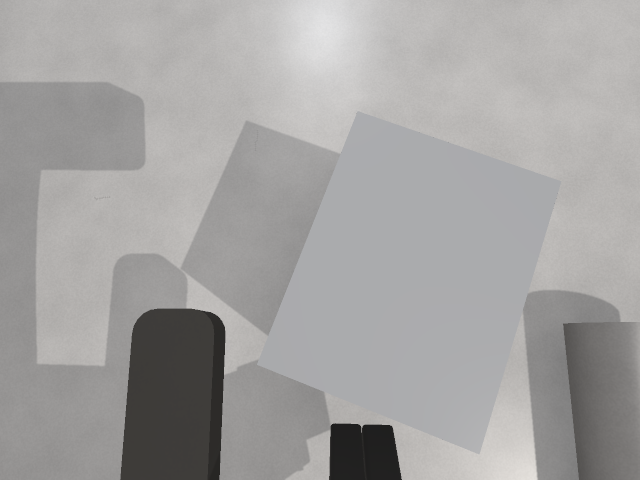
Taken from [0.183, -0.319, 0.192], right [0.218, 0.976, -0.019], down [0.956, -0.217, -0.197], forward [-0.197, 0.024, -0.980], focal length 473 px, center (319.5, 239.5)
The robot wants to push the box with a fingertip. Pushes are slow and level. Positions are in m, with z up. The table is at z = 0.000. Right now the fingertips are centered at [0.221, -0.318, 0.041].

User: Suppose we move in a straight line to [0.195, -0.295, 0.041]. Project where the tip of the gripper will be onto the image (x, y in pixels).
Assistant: [413, 356]

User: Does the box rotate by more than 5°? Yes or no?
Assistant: Yes

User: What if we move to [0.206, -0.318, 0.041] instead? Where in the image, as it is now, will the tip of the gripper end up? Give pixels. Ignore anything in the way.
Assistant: [348, 407]
